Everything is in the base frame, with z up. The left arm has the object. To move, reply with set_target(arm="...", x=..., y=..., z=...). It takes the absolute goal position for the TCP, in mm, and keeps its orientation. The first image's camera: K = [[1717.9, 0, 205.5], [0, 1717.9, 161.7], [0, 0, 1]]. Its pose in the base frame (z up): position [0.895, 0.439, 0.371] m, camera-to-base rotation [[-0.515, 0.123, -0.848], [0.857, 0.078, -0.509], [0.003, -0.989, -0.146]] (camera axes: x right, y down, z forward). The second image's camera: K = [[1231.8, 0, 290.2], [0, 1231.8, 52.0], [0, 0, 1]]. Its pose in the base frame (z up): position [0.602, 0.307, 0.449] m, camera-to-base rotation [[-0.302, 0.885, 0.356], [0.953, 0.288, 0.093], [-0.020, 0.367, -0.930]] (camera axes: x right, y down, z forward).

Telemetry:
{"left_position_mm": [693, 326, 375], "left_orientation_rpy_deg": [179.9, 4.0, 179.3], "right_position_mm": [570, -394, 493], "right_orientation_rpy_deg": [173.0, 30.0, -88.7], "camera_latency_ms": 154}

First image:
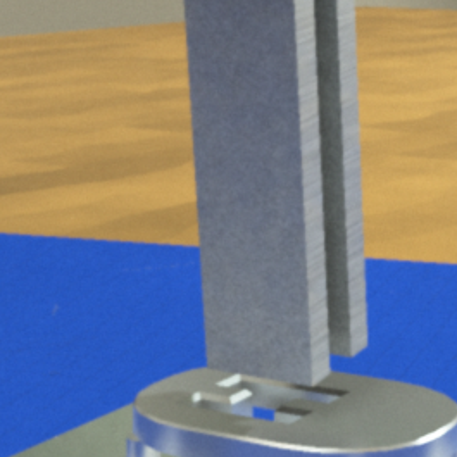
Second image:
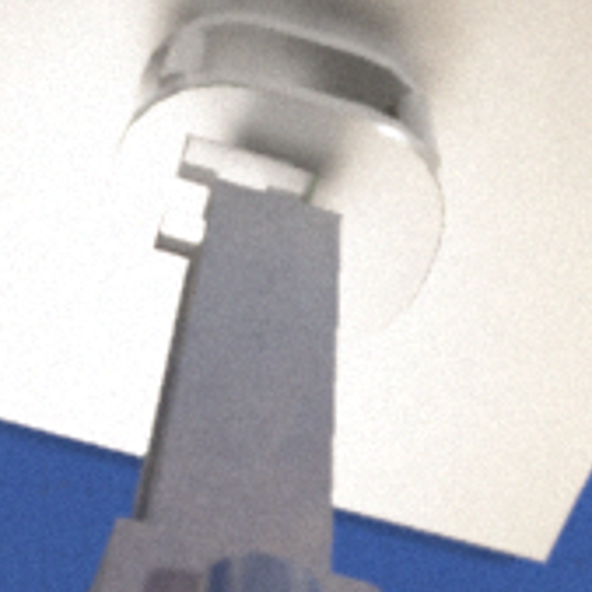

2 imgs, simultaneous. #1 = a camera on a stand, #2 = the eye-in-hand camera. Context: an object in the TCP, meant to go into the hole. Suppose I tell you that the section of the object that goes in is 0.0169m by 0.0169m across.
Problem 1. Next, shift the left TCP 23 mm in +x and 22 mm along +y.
set_target(arm="left", x=716, y=348, z=375)
